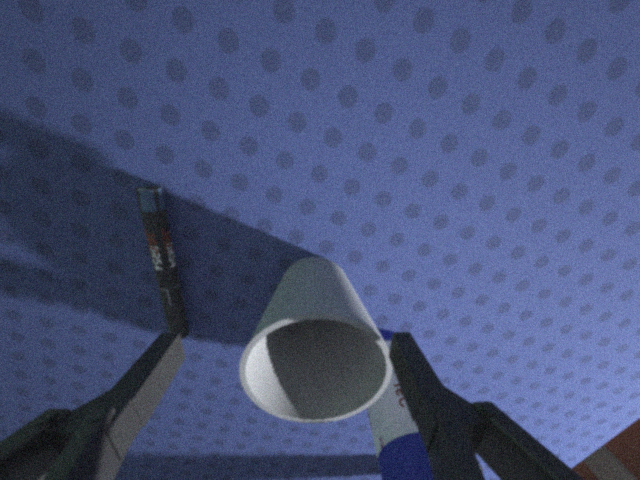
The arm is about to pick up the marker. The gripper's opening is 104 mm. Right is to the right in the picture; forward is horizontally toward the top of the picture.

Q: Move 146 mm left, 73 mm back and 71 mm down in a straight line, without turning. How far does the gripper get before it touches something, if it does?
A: About 15 mm
